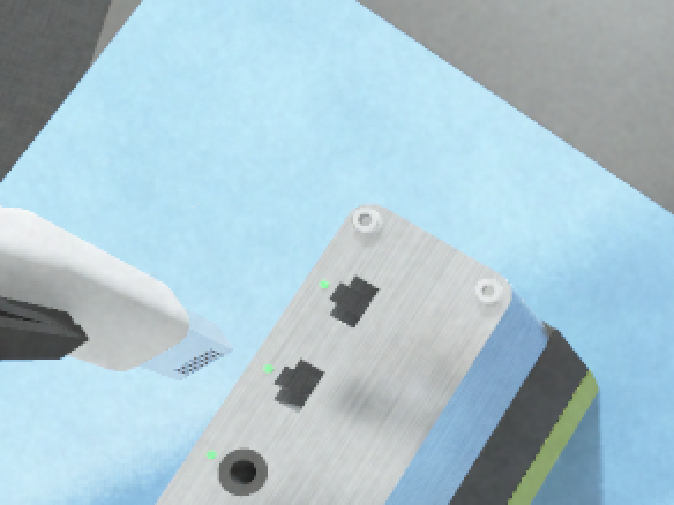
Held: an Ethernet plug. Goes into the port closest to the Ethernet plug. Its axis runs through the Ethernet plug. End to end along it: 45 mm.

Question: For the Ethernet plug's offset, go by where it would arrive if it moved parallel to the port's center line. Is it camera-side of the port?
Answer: No.
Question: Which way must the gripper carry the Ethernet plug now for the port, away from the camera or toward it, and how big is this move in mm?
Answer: Toward the camera, 2.8 mm.
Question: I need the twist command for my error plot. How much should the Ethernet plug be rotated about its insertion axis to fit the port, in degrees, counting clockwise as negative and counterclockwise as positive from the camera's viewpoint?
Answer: 25°
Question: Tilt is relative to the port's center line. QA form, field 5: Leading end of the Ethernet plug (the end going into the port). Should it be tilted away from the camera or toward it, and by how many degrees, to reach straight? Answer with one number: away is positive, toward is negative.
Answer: -2°
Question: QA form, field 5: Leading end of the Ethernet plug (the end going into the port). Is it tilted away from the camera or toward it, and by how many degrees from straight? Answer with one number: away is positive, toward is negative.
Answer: 2°
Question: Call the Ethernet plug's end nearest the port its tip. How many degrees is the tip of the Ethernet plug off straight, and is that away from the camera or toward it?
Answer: 2°, away from the camera
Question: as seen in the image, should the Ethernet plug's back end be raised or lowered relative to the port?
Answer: it should be lowered.
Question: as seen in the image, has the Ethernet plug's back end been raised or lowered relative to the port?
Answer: it's been raised.
